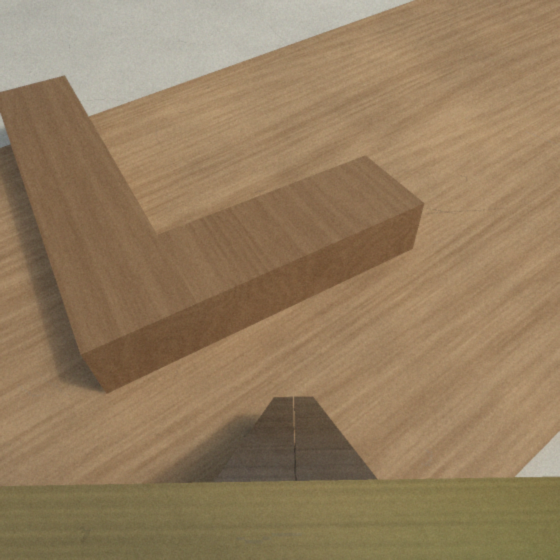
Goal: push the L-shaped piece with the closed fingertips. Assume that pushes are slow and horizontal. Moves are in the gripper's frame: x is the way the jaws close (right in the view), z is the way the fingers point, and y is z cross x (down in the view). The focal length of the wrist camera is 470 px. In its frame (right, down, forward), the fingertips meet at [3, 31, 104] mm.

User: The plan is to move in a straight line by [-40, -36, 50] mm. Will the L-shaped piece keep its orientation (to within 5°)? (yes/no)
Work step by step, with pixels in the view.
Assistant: The push goes from [294, 422] to [160, 233].
In the view, it goes mostly up.
The center of mass is at [146, 209].
The push's line passes through the center of mass.
Pushing up, through the center of mass, slides it with almost no turn.
Answer: yes
